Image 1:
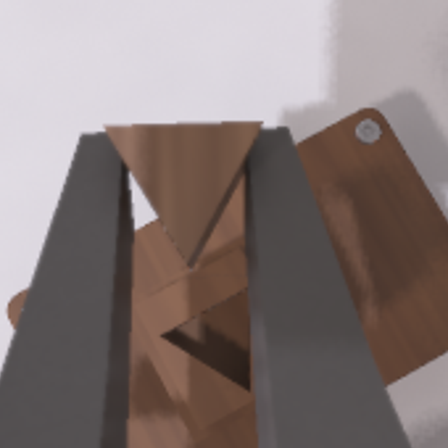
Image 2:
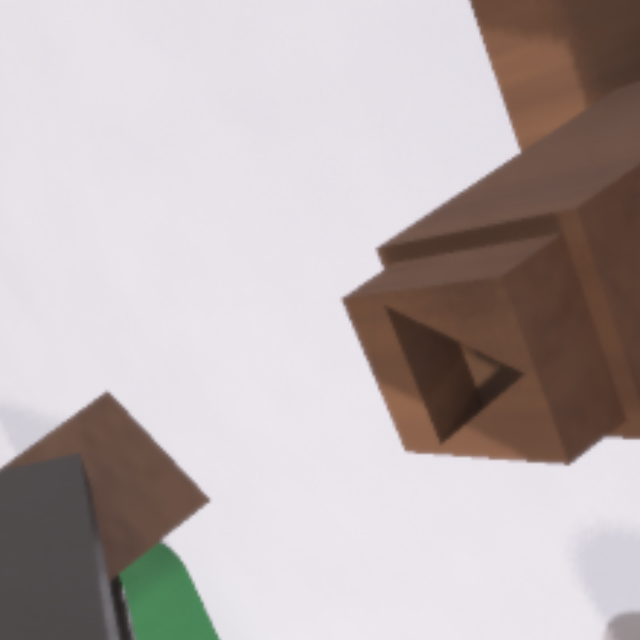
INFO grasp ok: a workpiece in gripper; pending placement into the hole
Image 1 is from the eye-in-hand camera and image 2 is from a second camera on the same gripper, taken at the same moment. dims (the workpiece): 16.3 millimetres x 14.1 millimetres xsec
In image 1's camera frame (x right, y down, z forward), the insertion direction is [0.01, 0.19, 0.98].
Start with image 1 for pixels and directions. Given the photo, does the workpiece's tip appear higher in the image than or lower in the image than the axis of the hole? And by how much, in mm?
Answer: 17.3 mm higher
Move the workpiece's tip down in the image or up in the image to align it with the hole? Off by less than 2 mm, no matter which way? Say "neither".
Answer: Down
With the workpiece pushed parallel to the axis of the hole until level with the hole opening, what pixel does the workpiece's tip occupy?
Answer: x=191, y=229
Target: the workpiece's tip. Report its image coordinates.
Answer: x=189, y=201
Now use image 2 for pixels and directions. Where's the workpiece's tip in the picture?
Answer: x=151, y=463
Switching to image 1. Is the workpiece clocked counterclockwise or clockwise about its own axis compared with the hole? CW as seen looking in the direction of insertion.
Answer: Clockwise
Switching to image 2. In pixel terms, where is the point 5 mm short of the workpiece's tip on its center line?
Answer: x=117, y=489
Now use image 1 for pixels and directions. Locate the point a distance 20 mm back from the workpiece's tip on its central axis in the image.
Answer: x=186, y=182
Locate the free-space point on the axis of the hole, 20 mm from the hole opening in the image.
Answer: x=223, y=333
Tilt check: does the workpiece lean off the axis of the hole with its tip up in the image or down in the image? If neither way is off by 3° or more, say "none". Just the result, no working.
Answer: Up
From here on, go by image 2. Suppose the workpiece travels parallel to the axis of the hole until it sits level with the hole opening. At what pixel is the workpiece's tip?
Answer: x=323, y=346
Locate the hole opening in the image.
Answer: x=447, y=375
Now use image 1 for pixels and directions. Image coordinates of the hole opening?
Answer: x=220, y=337
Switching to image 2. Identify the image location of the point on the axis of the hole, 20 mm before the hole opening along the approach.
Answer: x=297, y=482
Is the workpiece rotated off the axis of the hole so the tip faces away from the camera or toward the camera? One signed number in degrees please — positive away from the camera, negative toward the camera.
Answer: +3
